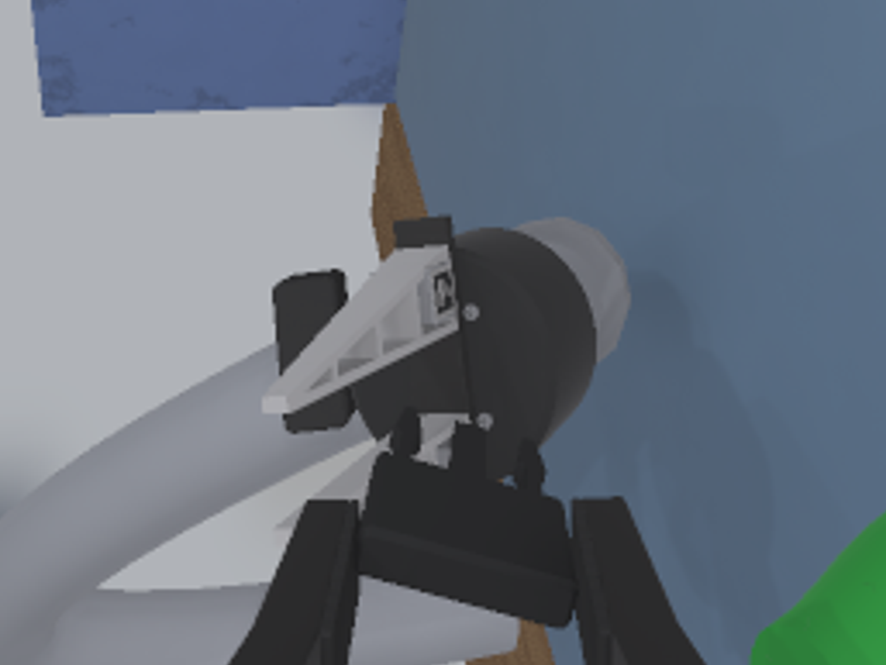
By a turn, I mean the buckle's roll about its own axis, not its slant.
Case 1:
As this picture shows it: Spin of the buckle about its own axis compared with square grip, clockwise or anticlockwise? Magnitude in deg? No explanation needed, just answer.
Clockwise, 15.3 degrees
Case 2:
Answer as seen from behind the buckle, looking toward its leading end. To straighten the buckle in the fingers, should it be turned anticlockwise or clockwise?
Anticlockwise
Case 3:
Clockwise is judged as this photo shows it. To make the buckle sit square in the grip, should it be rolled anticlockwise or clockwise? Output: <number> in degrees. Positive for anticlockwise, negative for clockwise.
15.3
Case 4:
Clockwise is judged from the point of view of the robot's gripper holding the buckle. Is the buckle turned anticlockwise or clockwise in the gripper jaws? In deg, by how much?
Clockwise, 15.3 degrees
